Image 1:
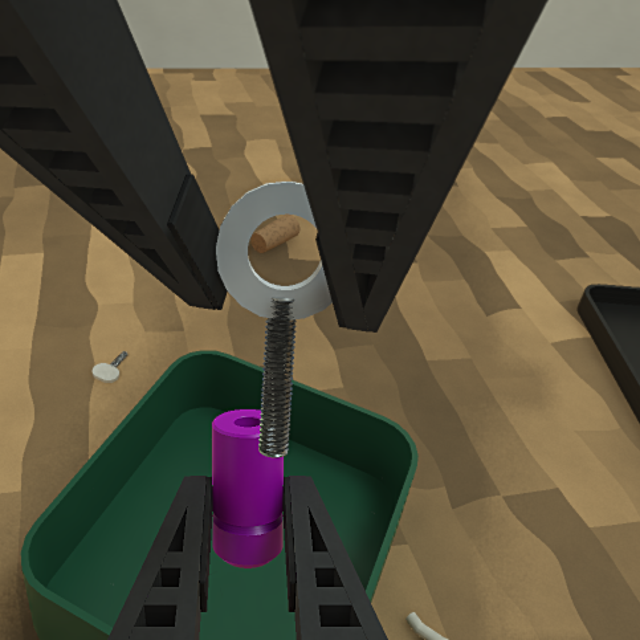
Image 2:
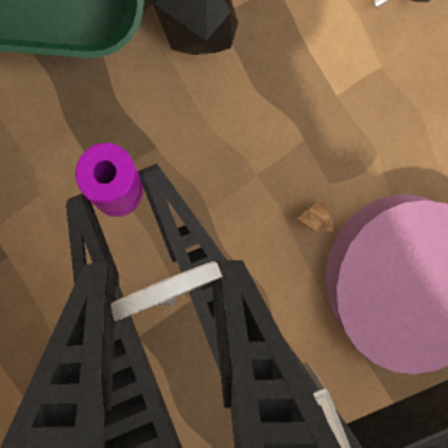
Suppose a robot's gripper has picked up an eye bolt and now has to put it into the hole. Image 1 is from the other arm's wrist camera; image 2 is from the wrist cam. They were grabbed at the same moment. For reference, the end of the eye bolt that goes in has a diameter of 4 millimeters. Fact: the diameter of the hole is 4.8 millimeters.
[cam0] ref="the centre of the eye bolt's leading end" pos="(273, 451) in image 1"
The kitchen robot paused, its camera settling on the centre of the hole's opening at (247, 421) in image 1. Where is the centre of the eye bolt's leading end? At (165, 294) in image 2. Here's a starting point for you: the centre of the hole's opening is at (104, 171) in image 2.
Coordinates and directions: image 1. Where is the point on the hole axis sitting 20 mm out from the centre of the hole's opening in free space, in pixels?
(247, 306)
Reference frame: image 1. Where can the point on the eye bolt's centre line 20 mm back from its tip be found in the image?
(282, 302)
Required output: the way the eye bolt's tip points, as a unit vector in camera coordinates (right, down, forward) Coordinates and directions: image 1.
[-0.05, 0.99, 0.15]
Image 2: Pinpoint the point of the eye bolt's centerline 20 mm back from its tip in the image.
(165, 291)
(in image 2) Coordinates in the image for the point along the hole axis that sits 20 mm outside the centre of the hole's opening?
(89, 151)
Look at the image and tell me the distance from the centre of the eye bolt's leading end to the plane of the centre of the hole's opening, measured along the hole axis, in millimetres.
6.5
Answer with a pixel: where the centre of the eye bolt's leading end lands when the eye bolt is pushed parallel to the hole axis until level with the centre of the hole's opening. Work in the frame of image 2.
(167, 296)
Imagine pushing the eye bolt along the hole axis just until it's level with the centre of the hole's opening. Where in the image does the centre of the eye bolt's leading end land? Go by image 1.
(272, 498)
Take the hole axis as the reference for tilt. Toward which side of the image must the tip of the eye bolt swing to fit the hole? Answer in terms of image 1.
Right
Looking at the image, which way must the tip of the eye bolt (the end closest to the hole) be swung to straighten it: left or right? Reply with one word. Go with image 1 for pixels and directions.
right
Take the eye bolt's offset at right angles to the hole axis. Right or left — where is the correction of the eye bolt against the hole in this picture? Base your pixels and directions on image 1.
Left
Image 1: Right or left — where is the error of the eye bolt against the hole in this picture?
Right
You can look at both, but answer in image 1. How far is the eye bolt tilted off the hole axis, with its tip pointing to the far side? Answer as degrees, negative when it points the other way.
2
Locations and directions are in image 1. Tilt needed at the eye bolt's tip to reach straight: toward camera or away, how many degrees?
Toward, 2°
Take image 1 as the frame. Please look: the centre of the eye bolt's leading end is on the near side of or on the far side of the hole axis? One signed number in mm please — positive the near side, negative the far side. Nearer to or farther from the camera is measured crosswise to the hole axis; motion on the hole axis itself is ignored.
26.8
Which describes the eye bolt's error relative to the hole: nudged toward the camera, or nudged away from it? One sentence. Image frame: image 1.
It's nudged toward the camera.
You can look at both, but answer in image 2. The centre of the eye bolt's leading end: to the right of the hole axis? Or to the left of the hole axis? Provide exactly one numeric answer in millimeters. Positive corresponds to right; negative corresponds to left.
12.7
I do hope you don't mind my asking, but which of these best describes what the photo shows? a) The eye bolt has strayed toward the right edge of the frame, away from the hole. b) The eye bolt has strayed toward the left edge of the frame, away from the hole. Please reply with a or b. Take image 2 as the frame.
a
